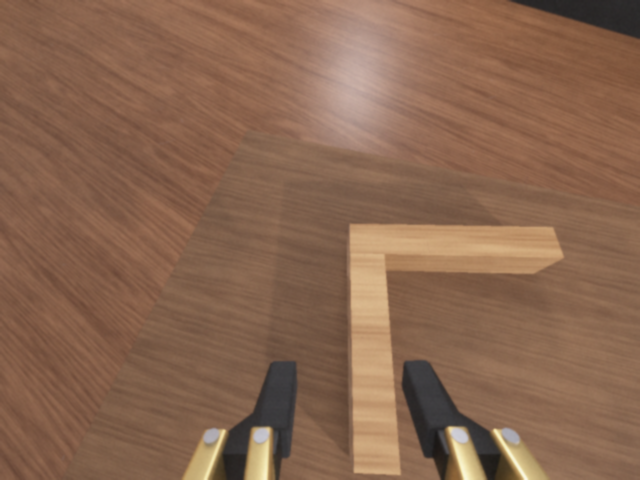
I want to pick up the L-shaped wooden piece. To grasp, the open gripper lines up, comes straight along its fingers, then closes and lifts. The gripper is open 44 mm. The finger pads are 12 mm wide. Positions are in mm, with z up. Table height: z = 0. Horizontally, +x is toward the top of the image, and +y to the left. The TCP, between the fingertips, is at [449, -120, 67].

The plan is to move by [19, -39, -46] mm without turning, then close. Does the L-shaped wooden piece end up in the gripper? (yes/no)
no
